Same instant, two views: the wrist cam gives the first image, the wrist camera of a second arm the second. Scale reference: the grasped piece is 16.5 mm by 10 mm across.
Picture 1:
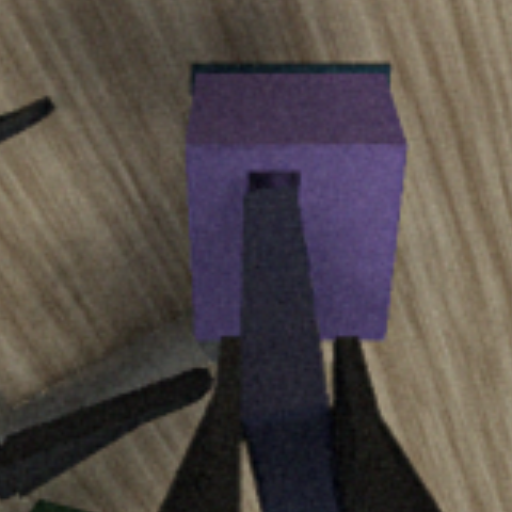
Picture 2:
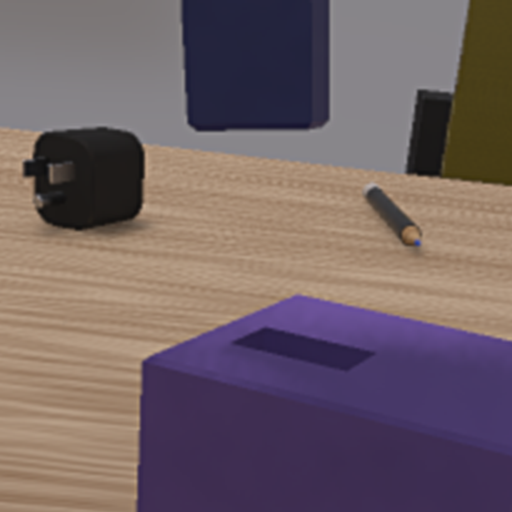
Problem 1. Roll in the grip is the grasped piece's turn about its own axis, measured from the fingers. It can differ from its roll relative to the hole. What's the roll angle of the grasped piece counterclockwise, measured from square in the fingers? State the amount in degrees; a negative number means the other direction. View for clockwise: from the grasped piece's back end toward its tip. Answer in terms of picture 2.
11
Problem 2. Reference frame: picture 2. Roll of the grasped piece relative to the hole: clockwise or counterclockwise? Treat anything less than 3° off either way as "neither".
Counterclockwise
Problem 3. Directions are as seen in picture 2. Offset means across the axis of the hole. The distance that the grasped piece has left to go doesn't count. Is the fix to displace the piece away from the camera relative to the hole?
No
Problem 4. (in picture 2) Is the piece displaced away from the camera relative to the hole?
Yes
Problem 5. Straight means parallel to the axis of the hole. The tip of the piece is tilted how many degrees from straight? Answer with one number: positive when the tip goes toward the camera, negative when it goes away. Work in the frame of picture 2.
+4°
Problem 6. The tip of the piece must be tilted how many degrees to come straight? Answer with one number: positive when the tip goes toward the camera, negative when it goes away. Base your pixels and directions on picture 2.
-4°
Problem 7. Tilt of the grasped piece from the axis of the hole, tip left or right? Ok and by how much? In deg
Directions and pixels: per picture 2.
Right, 7°
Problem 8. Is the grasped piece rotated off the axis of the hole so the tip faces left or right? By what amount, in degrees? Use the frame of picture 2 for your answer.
Right, 7°
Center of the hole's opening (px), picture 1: [273, 208]
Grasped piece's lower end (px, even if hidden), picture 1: [277, 228]
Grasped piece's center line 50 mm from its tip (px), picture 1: [286, 352]
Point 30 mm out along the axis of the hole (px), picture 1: [275, 279]
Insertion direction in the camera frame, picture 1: [0.01, -0.62, 0.78]
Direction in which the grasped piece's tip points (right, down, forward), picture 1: [0.00, -0.51, 0.86]
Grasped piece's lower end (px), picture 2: [260, 129]
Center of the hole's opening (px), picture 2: [304, 348]
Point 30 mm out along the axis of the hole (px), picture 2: [329, 116]
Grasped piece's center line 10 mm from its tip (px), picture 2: [257, 43]
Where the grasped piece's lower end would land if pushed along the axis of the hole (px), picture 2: [243, 333]
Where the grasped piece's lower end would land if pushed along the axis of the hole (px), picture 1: [275, 167]
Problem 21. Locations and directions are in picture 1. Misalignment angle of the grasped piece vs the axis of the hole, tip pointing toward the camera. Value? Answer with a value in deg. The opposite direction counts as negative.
-8
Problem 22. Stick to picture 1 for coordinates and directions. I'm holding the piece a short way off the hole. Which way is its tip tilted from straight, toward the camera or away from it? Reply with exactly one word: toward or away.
away
